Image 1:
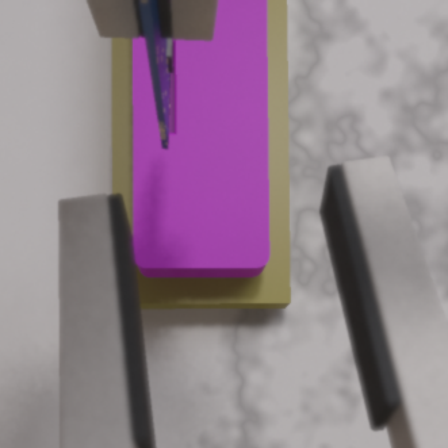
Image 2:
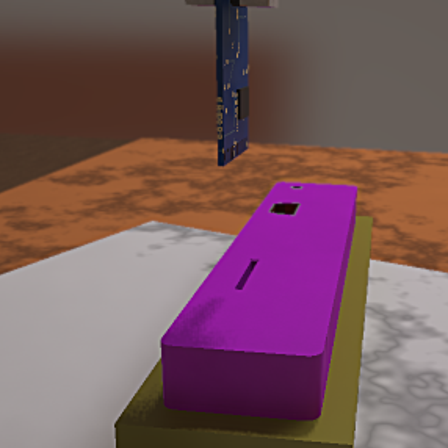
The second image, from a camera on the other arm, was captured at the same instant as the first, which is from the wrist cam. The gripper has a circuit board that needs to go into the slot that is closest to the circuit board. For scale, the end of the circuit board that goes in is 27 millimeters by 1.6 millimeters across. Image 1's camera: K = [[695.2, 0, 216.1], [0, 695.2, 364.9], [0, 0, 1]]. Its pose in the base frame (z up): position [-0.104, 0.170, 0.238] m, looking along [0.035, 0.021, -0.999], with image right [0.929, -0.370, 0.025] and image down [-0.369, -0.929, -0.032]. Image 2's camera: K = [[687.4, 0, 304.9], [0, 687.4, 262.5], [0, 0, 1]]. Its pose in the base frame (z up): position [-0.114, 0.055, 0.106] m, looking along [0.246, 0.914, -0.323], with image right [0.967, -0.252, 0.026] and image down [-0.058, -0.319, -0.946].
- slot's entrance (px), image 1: [170, 87]
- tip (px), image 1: [166, 93]
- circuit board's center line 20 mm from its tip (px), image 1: [162, 54]
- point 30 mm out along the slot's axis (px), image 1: [166, 36]
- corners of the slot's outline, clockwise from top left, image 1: [166, 41], [174, 41], [174, 132], [167, 132]
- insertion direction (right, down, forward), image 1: [-0.03, 0.03, 1.00]
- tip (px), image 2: [233, 157]
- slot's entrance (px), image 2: [246, 273]
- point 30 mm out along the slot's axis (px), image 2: [246, 179]
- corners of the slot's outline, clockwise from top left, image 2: [251, 259], [257, 259], [240, 288], [233, 288]
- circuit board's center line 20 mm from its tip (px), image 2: [233, 81]
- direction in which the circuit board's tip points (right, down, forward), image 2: [-0.03, 0.95, 0.32]
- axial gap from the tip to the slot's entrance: 40.1 mm
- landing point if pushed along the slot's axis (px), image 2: [235, 295]
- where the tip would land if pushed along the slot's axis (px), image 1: [172, 150]
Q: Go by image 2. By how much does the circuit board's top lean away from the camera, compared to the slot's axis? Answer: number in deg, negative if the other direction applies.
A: 0
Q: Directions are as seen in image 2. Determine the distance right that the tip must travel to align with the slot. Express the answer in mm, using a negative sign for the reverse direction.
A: 3.4
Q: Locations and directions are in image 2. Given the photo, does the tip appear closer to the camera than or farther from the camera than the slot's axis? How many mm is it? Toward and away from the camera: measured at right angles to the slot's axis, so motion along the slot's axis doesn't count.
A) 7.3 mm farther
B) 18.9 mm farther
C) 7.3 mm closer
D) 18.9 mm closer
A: D
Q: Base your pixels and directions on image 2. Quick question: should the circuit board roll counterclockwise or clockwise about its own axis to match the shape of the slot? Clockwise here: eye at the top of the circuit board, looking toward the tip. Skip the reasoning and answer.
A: counterclockwise
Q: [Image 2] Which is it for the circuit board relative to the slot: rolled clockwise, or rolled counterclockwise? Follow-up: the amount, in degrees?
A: 2° clockwise
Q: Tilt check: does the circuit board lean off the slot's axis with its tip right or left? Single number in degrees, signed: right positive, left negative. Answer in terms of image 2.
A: 0
